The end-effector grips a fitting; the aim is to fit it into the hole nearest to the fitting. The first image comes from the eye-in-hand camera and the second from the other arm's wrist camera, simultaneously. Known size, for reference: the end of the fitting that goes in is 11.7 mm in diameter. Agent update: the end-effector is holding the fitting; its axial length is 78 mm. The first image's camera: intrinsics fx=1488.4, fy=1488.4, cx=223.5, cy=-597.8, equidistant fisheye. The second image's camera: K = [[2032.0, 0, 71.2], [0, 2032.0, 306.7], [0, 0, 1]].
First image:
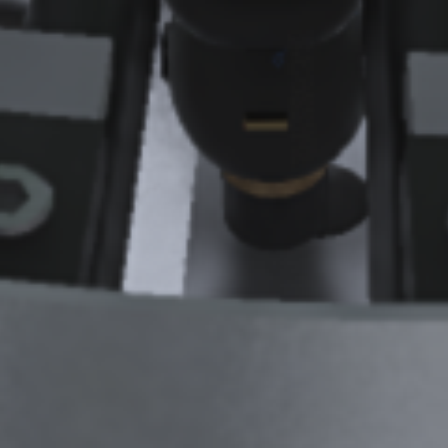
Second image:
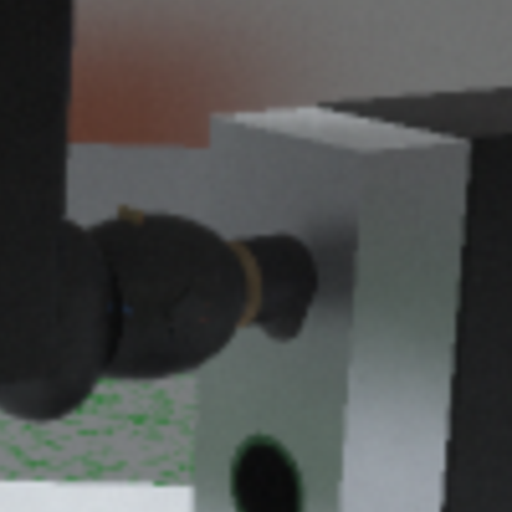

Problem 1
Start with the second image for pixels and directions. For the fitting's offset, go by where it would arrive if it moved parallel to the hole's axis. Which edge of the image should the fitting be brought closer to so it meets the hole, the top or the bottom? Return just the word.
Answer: bottom
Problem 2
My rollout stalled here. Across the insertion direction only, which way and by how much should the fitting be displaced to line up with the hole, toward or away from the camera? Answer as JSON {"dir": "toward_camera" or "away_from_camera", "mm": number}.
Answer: {"dir": "away_from_camera", "mm": 6}
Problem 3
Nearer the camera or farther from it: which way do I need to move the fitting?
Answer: Farther from it.
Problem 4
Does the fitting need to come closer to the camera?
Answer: No.
